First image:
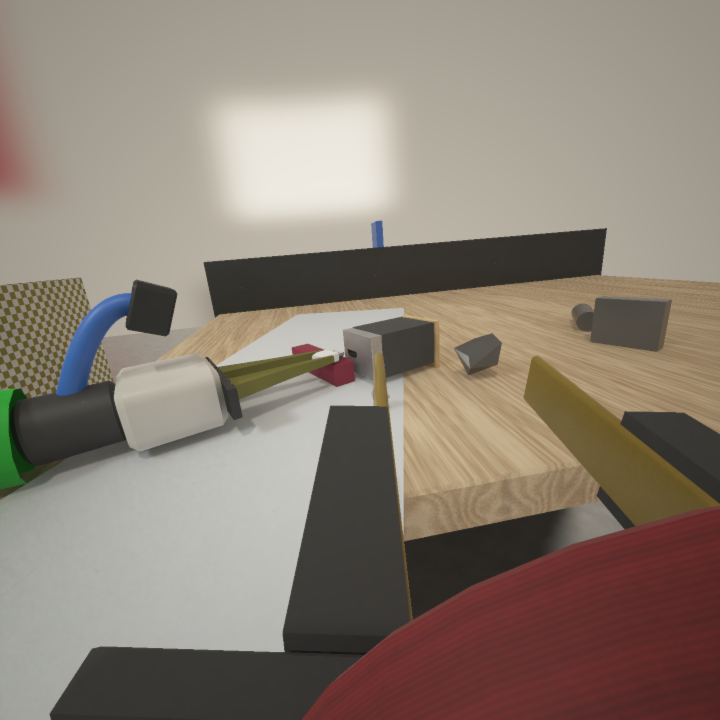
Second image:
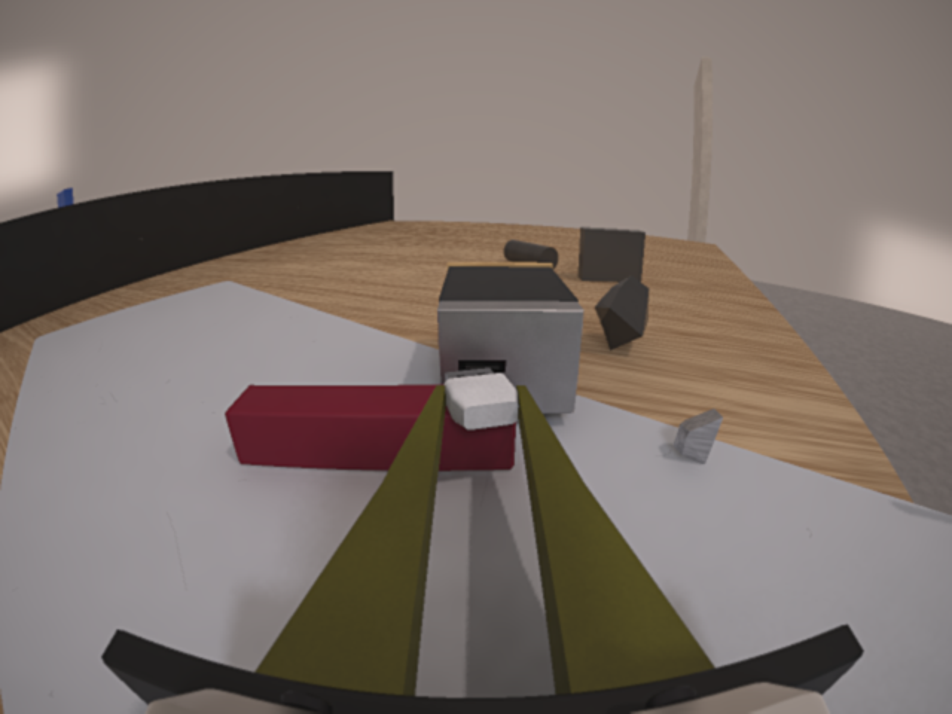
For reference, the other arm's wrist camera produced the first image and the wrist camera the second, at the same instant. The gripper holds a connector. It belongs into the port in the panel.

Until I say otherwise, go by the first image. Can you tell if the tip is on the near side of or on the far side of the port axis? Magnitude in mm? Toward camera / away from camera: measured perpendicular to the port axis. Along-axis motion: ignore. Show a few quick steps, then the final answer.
The first image: tip at [339, 353], port at [352, 353]
The second image: tip at [467, 376], port at [482, 368]
Let g be the gap along the axis, d the offset away from the first image's camera, and s the offset downward in the first image
s ≈ -3.5 mm
In the first image it looks 11.2 mm out along the axis: 0.88 g + 0.48 d = 11.2
In the second image it looks -4.6 mm across the axis (right is positive): -0.96 d + 0.28 s = -4.6
Solving: g = 10.7 mm, d = 3.8 mm
So: 3.8 mm to the far side

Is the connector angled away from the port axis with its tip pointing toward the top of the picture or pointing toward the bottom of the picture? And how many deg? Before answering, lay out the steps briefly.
Tip at [339, 353]
10 mm back along its center line: [331, 355]
If it were straight, that would be at [329, 355]
The difference has a component of 0.5 px toward the bottom of the picture
At about 1.11 px/mm, that's 0.5 / 1.11 = 0.5 mm
Its rear end leans asin(0.5 / 10) = 3° that way, so its tip points toward the top of the picture
So: 3 degrees up

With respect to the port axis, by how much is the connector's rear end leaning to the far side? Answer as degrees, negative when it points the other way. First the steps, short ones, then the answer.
Tip at [339, 353]
10 mm back along its center line: [331, 355]
If it were straight, that would be at [329, 355]
The difference has a component of 1.2 px to the near side
At about 0.48 px/mm, that's 1.2 / 0.48 = 2.5 mm
Its rear end leans asin(2.5 / 10) = 14° that way, so its tip points to the far side
So: -14

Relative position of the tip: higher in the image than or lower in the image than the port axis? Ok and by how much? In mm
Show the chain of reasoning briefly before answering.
Tip at [339, 353], port at [352, 353]
Gap along the axis ≈ 10.8 mm
Pushed straight in, it lands at [349, 350]
Its miss has a component of 3.8 px toward the top of the picture
Scale that way ≈ 1.08 px/mm
Offset = 3.8 / 1.08 = 3.5 mm
So: 3.5 mm higher
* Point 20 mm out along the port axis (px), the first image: [333, 358]
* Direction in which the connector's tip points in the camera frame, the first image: [0.68, -0.24, 0.70]
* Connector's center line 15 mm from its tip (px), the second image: [480, 397]
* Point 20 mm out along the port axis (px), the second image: [483, 396]
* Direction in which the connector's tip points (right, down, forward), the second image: [-0.25, -0.34, 0.91]
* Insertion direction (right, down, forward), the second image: [0.00, -0.38, 0.92]
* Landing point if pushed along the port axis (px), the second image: [468, 362]

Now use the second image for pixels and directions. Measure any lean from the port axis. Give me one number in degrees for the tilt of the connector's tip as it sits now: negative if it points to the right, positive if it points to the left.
+15°

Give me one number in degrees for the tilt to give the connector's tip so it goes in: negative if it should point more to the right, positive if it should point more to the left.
-15°
